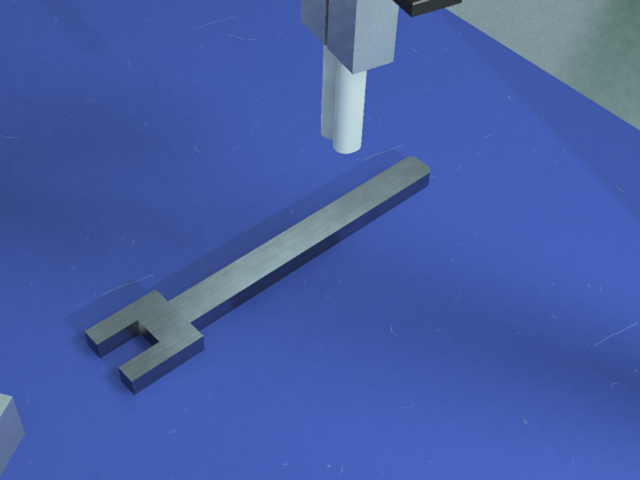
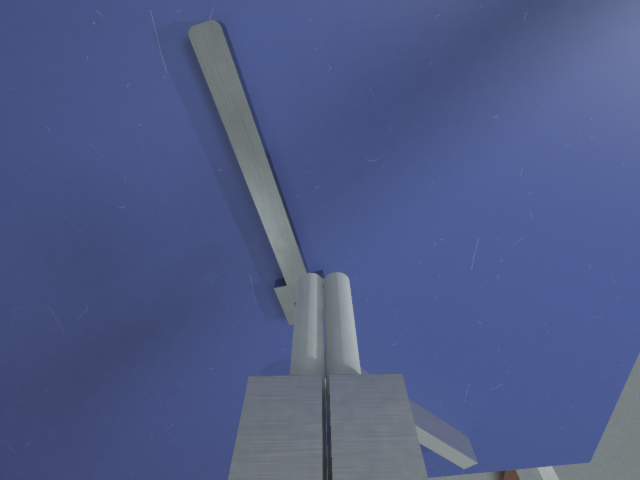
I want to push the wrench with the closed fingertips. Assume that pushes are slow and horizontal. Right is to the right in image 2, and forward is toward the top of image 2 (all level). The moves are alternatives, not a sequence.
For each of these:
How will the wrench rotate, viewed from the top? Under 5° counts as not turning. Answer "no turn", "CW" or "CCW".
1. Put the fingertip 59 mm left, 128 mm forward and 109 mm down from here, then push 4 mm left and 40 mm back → no turn
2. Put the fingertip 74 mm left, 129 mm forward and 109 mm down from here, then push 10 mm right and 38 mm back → no turn
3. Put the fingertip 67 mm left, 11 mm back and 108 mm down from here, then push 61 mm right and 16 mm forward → CW
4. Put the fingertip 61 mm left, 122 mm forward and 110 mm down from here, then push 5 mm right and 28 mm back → no turn
